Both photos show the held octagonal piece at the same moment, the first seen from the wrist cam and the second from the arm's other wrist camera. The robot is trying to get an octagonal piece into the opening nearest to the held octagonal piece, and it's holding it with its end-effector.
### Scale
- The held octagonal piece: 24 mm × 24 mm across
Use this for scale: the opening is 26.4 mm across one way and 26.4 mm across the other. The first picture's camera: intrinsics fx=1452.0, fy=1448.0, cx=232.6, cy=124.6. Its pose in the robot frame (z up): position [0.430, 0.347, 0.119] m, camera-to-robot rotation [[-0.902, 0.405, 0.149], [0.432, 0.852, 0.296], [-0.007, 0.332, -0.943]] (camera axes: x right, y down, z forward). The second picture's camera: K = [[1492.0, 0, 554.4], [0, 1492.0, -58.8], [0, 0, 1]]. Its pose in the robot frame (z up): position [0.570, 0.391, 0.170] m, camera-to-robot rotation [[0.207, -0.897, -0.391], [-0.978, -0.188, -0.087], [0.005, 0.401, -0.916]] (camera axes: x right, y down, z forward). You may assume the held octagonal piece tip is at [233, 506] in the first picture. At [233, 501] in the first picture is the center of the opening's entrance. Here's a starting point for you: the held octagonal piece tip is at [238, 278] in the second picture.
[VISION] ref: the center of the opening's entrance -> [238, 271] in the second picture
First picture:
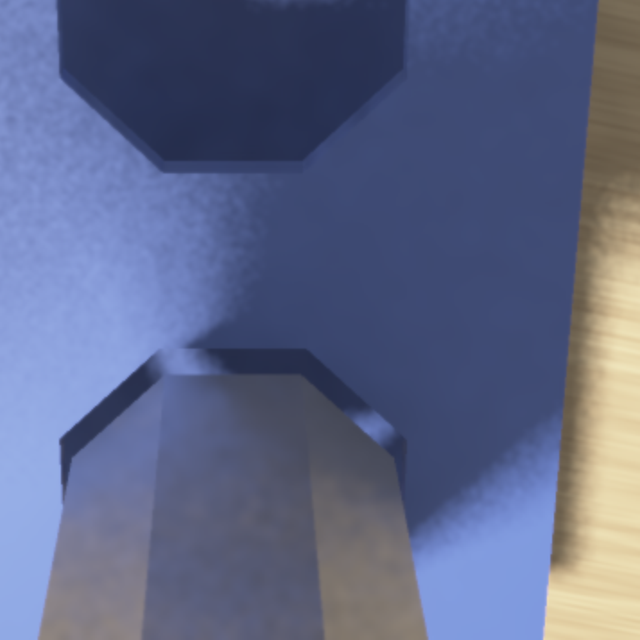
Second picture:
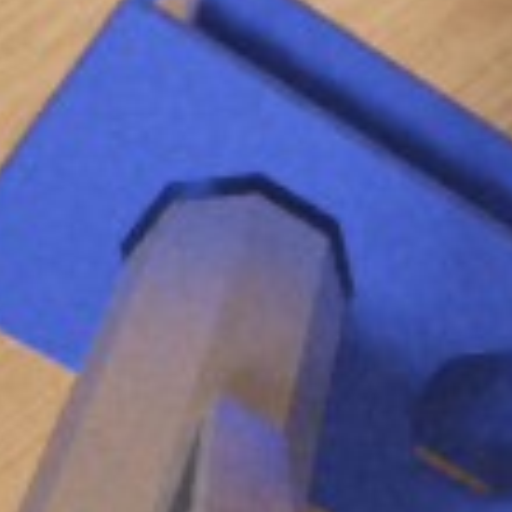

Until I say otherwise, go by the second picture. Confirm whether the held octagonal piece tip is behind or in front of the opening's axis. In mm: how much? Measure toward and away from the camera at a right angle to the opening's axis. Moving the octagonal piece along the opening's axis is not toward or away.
0 mm

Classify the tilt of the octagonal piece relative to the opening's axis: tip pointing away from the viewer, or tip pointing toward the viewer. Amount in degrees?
0°
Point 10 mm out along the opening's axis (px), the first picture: [232, 582]
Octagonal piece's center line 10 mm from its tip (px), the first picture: [233, 589]
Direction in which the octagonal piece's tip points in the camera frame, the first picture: [0.00, -0.33, 0.94]
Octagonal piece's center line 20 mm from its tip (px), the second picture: [201, 393]
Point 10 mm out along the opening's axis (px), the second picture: [221, 325]
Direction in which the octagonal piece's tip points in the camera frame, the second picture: [0.00, -0.41, 0.91]
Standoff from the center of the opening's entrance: 1 mm
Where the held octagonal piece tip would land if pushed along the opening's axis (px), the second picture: [240, 272]
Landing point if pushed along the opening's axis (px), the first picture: [233, 498]

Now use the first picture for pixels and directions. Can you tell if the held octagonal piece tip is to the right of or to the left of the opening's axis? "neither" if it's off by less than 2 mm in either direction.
neither
